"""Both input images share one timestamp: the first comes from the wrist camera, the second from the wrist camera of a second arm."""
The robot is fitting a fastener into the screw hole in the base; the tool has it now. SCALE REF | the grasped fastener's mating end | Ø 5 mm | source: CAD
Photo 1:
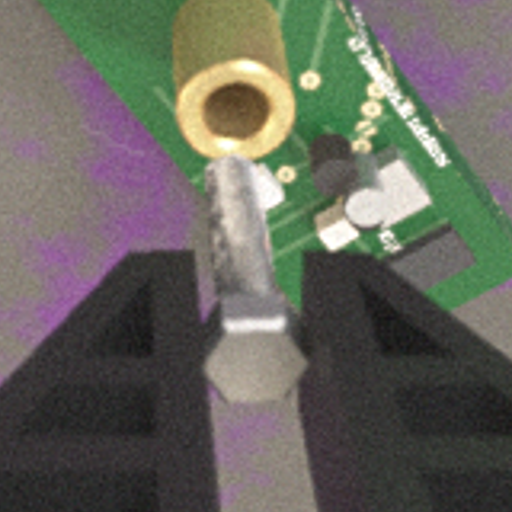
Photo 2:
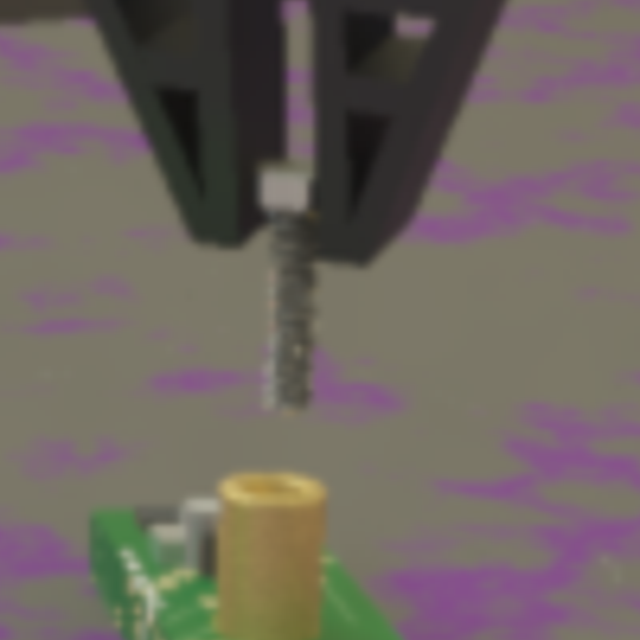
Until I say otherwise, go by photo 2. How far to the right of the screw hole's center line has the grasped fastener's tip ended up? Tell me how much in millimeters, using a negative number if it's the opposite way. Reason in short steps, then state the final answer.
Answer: Leading end at [289, 405], screw hole at [274, 486]
Gap along the axis ≈ 8.6 mm
Pushed straight in, it lands at [286, 485]
Its miss has a component of 12.0 px right
Scale that way ≈ 9.73 px/mm
Offset = 12.0 / 9.73 = 1.2 mm
Final answer: +1.2
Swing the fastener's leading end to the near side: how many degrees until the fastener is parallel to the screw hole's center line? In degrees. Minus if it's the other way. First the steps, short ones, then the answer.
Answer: If it were straight, the fastener would be seen about 75° from end-on
It's seen about 75° from end-on
Its rear end leans 75 - 75 = 0°
Final answer: 0
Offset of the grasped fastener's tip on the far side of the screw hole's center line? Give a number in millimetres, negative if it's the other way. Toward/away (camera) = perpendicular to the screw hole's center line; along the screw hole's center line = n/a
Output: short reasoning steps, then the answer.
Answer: Photo 2: leading end at [289, 405], screw hole at [274, 486]
Photo 1: leading end at [231, 176], screw hole at [236, 115]
Let g be the gap along the axis, d the offset away from photo 2's camera, and s the offset to the right in photo 2
s ≈ 1.2 mm
In photo 2 it looks 8.3 mm out along the axis: 0.96 g + 0.28 d = 8.3
In photo 1 it looks 5.3 mm out along the axis: 0.54 g + 0.82 d + 0.2 s = 5.3
Solving: g = 8.5 mm, d = 0.6 mm
Final answer: +0.6
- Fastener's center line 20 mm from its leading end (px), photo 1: [250, 325]
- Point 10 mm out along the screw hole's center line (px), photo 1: [243, 177]
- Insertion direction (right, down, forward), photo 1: [0.00, -0.45, 0.89]
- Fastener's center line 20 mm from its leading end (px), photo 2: [296, 212]
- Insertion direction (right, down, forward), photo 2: [-0.09, 0.94, 0.32]
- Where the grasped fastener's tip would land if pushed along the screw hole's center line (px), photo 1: [225, 123]
